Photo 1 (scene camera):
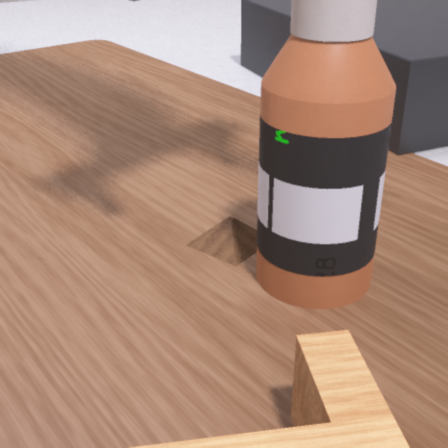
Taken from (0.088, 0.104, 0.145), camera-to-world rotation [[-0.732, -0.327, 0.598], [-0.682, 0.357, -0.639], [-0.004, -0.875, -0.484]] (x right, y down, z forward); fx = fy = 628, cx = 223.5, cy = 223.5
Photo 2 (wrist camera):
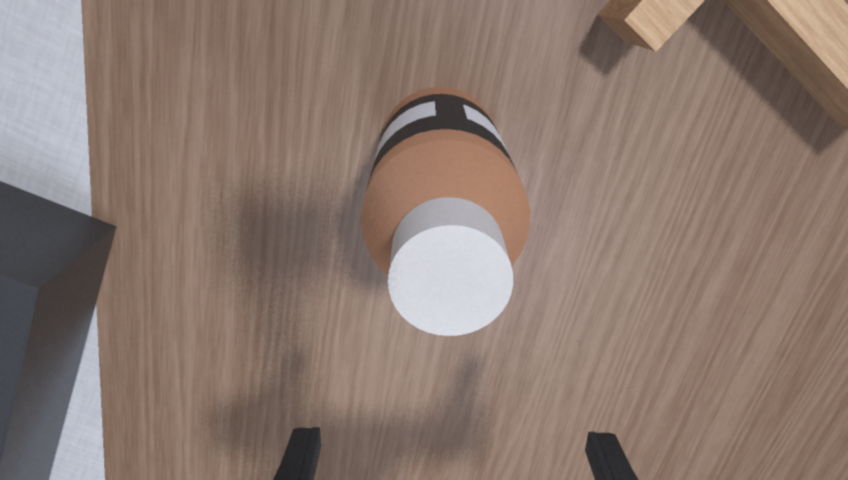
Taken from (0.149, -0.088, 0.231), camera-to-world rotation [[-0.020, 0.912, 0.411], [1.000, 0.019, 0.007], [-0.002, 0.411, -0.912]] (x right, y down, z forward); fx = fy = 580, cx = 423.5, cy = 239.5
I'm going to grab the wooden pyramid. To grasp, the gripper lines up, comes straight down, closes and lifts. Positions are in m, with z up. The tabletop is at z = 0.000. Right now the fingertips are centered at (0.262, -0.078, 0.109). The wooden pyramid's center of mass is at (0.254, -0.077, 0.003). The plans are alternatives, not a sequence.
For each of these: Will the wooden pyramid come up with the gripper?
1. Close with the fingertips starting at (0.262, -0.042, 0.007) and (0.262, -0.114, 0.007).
No
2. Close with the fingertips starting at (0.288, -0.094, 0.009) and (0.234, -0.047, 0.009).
No
